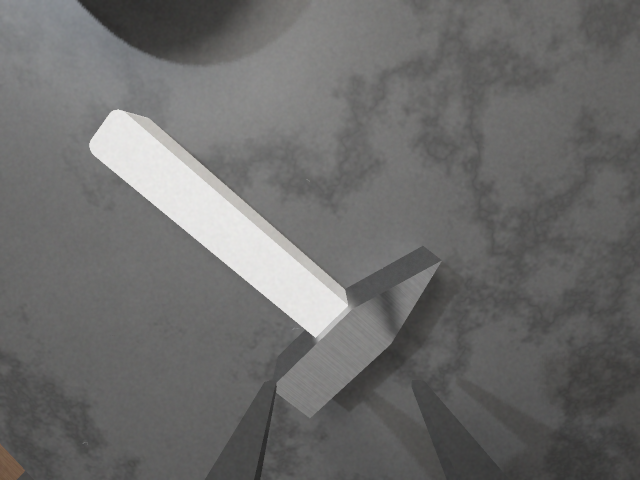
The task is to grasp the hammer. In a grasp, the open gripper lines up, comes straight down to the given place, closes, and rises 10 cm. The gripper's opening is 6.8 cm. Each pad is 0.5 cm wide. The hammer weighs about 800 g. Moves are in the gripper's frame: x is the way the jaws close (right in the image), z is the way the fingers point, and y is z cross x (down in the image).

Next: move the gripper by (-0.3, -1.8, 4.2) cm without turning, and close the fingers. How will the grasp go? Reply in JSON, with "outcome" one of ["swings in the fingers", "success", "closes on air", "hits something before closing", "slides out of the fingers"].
{"outcome": "hits something before closing"}

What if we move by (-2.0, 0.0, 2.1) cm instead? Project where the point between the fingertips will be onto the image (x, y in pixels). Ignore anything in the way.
(306, 358)

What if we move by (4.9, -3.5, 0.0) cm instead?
(447, 320)
